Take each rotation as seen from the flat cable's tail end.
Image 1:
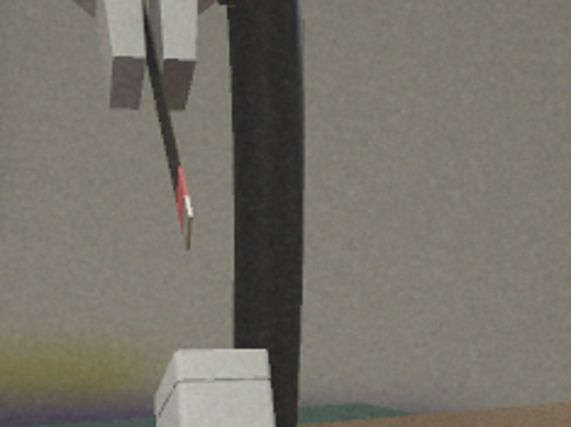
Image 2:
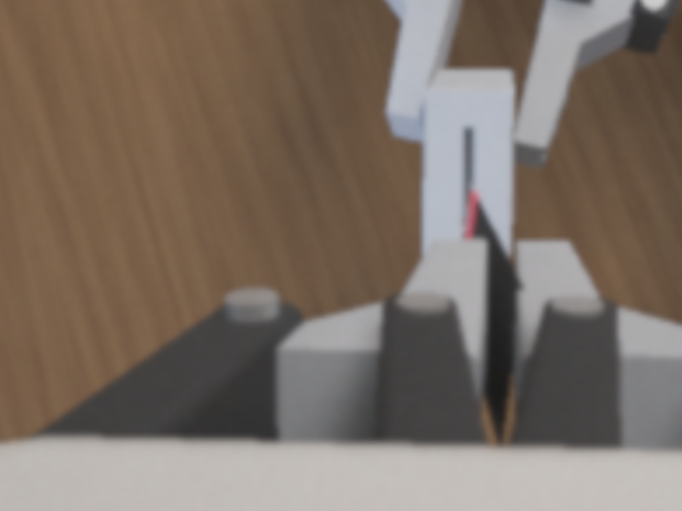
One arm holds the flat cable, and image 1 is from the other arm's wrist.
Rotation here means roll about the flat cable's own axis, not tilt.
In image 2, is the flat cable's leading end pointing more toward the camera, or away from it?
Away

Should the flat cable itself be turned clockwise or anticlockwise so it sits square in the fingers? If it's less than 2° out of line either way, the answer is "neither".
Anticlockwise
